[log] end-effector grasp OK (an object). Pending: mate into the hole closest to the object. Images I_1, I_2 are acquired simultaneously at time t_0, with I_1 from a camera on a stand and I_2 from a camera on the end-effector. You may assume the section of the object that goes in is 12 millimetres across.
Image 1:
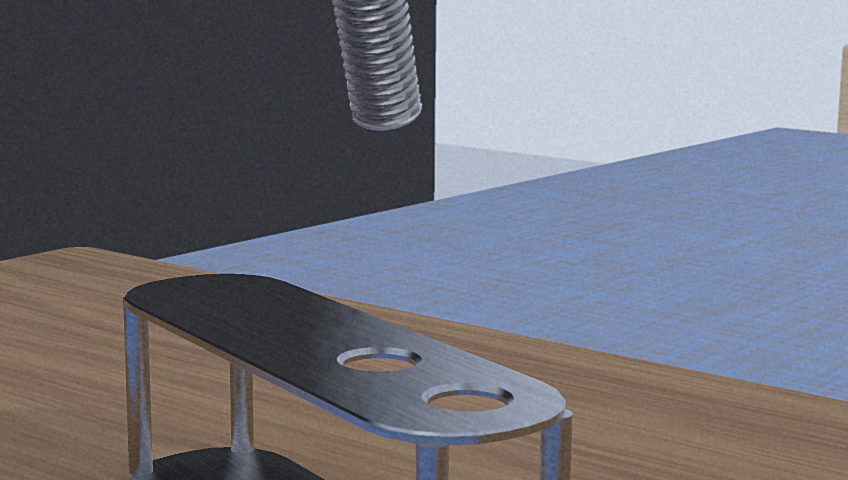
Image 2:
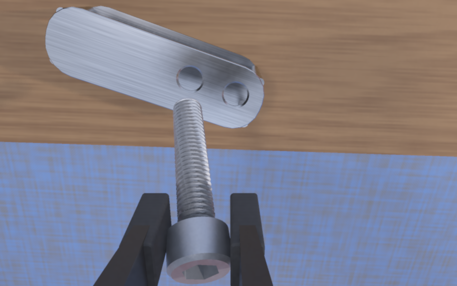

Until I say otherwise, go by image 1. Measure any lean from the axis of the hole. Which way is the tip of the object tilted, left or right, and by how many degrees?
Right, 8 degrees
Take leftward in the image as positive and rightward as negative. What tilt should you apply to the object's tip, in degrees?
8°
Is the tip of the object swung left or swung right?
It's swung right.
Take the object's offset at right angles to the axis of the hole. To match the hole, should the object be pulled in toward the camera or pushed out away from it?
Pushed out
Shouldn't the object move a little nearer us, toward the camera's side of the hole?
No
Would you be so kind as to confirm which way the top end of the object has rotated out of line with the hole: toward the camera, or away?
Toward
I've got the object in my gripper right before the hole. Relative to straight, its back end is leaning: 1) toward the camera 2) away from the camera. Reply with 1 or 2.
1
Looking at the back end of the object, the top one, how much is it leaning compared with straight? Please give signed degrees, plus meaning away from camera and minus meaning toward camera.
-24°
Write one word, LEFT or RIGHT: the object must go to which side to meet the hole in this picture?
LEFT
